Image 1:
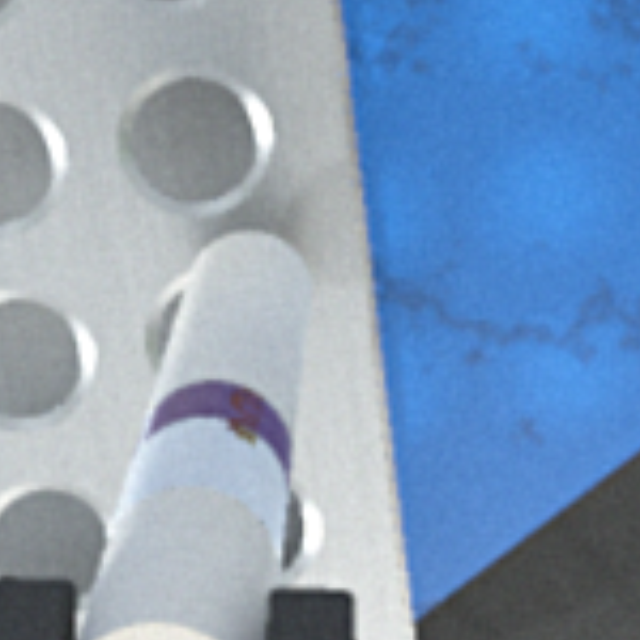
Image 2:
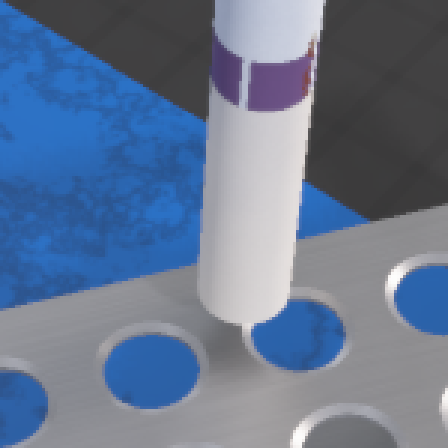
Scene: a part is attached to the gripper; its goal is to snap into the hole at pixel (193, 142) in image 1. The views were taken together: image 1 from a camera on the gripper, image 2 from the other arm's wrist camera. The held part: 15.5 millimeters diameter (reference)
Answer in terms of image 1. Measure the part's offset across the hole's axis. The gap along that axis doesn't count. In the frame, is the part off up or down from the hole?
down
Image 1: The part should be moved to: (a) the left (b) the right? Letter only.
a
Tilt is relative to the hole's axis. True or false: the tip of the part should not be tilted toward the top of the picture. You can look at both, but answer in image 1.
True
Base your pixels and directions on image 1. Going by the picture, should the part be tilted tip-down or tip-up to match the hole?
tip-down
